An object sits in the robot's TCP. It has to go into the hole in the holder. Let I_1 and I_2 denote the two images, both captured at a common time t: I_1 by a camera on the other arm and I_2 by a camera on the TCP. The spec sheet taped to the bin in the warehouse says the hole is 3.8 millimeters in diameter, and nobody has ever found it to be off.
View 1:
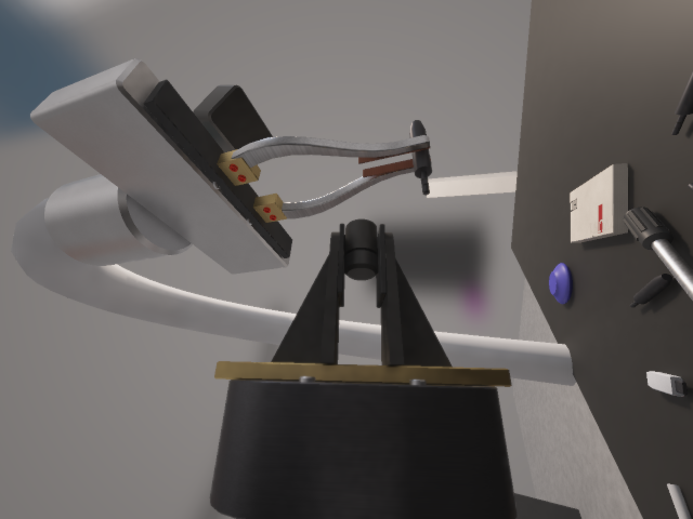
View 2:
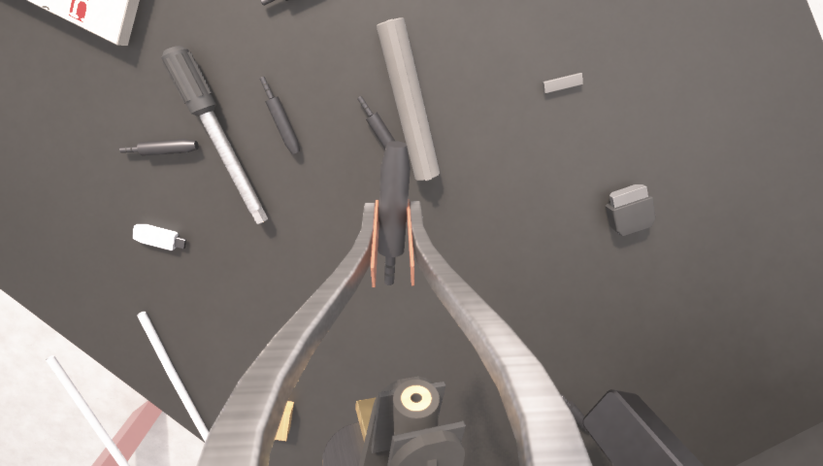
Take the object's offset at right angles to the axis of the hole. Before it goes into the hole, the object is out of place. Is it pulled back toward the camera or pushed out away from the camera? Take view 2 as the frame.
Pushed out
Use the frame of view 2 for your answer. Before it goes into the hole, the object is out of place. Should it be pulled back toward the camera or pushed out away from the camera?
Pulled back
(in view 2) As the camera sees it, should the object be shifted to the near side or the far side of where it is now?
the near side
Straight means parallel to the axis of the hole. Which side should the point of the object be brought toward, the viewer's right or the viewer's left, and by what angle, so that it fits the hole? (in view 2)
The viewer's right, 4°
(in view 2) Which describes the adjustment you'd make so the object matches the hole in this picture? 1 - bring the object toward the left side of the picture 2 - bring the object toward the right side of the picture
2
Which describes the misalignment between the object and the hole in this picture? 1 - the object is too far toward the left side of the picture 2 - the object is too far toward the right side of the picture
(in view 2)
1
